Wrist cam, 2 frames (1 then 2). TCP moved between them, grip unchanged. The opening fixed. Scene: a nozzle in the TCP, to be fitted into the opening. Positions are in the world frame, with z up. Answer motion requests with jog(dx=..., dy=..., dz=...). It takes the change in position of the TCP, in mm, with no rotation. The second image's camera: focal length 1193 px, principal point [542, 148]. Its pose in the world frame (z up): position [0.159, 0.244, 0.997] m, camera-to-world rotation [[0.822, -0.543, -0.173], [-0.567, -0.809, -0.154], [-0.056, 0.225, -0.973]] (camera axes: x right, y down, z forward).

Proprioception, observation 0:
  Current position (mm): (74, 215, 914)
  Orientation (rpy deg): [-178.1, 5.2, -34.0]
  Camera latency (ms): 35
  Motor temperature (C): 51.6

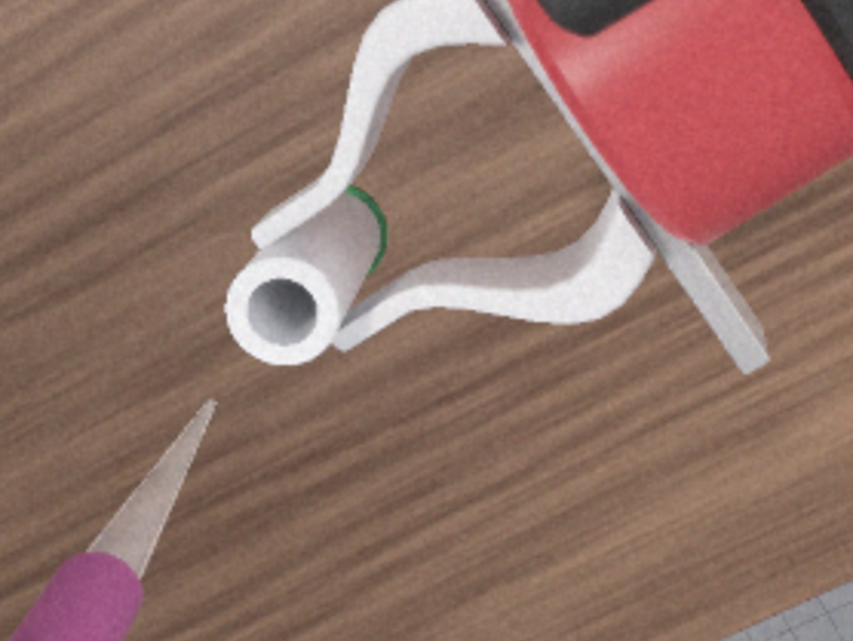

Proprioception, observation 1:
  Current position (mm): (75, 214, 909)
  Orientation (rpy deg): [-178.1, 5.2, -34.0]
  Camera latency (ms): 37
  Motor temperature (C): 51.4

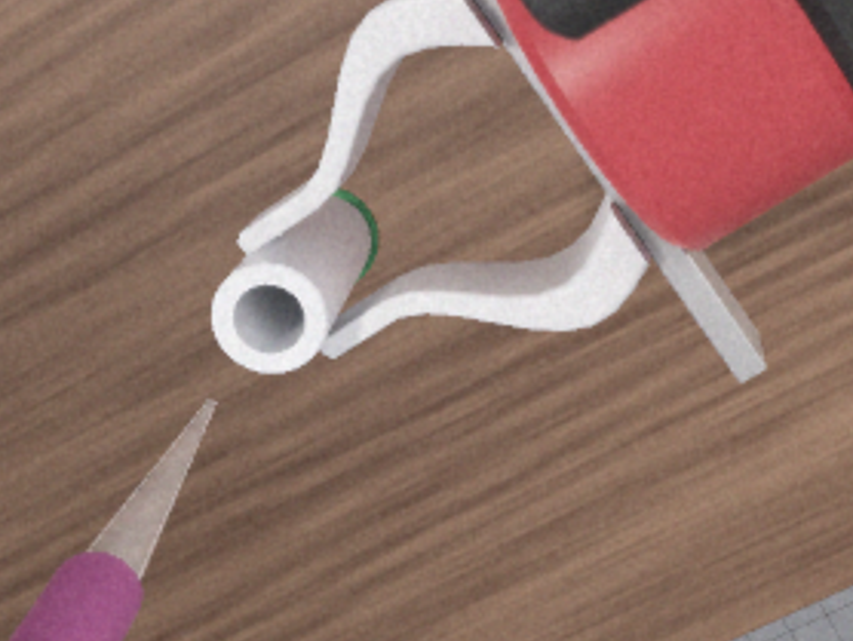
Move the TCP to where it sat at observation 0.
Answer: jog(dx=-1, dy=1, dz=5)

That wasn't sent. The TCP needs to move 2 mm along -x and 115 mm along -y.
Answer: jog(dx=-2, dy=-115, dz=0)
